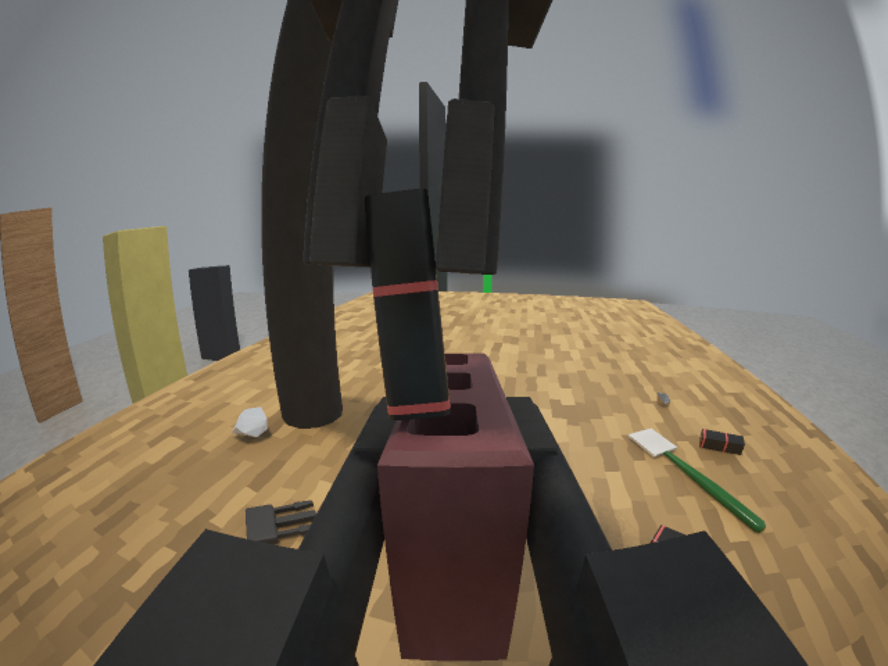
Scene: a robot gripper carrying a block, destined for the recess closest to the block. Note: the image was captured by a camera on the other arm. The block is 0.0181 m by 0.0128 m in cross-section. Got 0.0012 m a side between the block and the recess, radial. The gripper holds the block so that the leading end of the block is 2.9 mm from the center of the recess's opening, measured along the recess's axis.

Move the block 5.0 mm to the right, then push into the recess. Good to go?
Not yet. Tilt the block's tail end 5 degrees to the right, pivoting on its leading end. Twist it 3 degrees clockwise, as seen from its tail end. Then make that move, and push it straight in.
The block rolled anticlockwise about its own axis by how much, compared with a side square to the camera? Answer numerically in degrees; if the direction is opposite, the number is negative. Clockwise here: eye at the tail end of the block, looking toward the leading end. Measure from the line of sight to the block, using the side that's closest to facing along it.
-5
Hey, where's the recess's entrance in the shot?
(443, 417)
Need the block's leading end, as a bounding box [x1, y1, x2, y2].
[387, 391, 451, 421]
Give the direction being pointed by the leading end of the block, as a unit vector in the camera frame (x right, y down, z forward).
[0.10, 0.99, 0.11]
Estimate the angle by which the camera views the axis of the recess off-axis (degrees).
69 degrees
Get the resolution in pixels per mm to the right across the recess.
4.4
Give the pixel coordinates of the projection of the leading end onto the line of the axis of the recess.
(443, 405)
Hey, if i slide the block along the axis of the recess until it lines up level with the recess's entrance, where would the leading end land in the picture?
(421, 417)
